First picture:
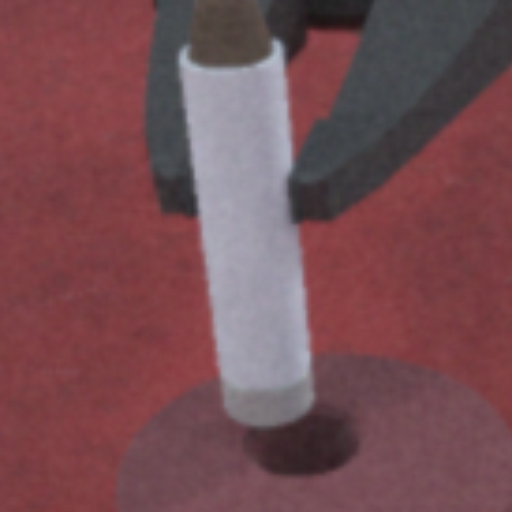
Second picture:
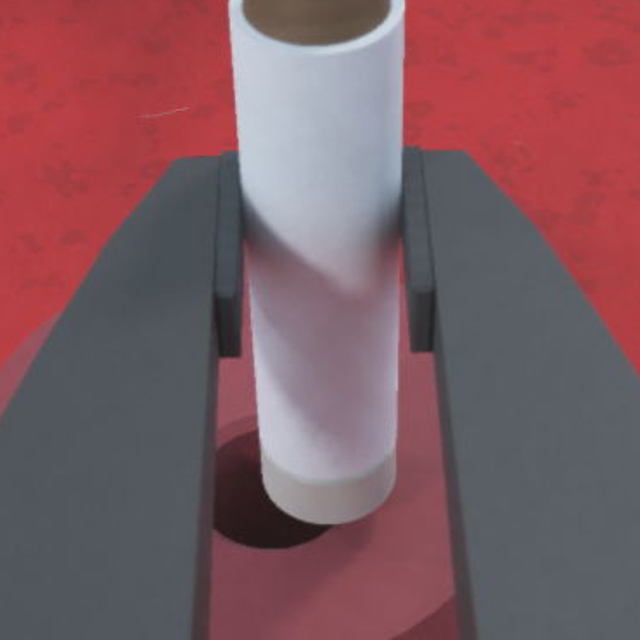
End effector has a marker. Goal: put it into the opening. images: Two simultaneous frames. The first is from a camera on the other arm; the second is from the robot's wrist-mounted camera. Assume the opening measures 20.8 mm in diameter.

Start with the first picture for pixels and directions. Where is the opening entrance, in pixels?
(304, 439)
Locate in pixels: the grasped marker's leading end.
(269, 404)
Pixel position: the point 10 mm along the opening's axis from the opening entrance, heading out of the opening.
(300, 396)
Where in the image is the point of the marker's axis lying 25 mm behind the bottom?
(257, 294)
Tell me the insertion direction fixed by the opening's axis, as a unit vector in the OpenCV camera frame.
[0.04, 0.83, 0.55]
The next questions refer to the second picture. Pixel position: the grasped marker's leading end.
(329, 475)
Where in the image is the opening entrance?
(273, 479)
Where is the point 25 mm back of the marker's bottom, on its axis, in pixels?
(325, 340)
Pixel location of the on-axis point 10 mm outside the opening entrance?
(270, 429)
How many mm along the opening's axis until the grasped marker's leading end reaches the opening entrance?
5.0 mm
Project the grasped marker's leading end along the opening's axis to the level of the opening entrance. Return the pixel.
(329, 500)
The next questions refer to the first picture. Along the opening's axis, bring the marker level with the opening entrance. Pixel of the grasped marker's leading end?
(271, 424)
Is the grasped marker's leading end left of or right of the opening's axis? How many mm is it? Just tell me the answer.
6.0 mm left
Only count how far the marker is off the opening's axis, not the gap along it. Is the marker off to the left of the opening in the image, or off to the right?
It's off to the left.
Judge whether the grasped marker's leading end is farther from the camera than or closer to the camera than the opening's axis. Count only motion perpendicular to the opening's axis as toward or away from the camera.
Farther
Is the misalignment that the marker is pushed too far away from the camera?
Yes
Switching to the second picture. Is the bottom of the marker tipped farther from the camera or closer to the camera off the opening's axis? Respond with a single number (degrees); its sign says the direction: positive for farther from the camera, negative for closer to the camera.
0
